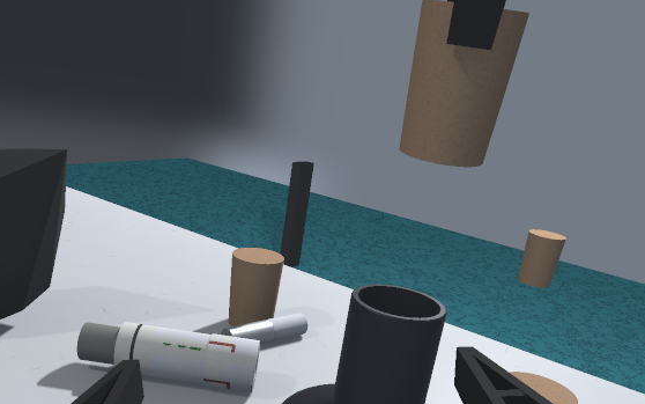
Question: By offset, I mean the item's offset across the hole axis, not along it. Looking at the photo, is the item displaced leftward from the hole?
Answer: No
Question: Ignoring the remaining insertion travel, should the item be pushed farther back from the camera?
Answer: Yes.
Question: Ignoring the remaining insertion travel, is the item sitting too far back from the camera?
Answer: No.
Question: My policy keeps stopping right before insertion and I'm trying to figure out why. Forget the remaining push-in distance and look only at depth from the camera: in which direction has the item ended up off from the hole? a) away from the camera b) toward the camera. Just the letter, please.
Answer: b
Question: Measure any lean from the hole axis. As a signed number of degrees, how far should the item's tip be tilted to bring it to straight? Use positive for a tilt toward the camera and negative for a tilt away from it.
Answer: +5°
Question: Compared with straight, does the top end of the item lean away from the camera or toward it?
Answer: toward
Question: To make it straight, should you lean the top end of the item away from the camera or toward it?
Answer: away
